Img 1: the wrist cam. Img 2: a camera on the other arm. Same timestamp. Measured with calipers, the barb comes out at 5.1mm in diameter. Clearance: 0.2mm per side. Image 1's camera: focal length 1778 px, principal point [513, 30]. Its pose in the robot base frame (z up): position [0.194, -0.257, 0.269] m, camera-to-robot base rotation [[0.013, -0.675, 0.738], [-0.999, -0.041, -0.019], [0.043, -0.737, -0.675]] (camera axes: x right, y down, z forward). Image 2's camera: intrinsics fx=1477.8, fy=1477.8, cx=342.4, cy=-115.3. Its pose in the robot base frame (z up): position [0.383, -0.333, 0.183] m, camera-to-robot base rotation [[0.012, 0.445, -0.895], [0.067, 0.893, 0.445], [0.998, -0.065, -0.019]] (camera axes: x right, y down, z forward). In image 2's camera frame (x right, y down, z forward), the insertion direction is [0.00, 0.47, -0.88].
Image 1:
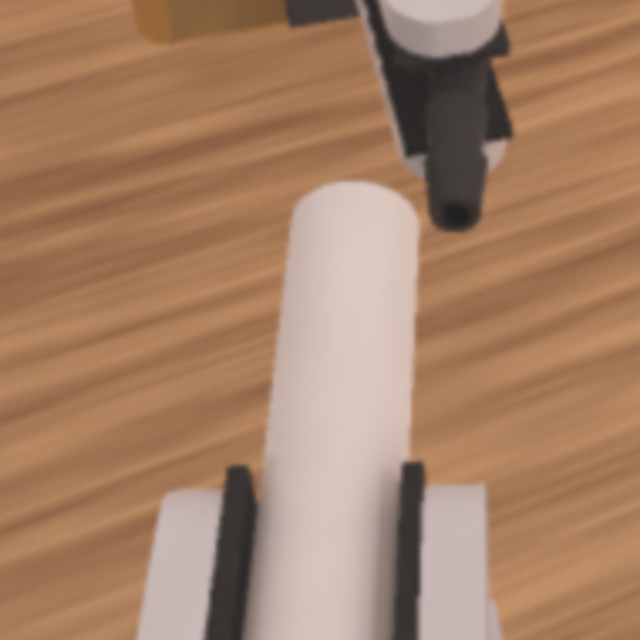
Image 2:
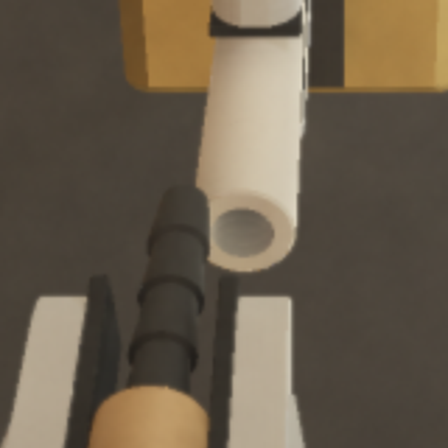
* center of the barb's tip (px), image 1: [454, 215]
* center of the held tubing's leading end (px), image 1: [355, 222]
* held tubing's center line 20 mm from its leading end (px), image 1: [337, 451]
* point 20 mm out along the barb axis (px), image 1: [450, 432]
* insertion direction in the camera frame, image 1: [-0.01, -0.67, 0.75]
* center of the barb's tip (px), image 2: [185, 203]
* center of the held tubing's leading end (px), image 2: [242, 233]
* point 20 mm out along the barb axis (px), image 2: [204, 65]
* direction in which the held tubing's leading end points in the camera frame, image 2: [0.00, 0.46, -0.89]
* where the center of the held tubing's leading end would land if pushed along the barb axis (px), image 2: [239, 267]
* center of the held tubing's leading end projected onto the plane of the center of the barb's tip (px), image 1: [359, 178]
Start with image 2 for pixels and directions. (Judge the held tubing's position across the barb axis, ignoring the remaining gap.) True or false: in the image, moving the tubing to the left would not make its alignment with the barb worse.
True
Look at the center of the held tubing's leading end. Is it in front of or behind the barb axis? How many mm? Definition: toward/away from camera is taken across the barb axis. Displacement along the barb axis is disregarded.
6 mm behind
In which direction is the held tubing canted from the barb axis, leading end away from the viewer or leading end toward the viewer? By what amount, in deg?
0°
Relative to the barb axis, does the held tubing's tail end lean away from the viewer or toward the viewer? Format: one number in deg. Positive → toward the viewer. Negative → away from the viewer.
0
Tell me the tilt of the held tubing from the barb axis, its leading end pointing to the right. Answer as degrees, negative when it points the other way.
0
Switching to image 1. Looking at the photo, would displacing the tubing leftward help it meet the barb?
No
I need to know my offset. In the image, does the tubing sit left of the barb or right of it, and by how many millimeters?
Left of it, 7 mm
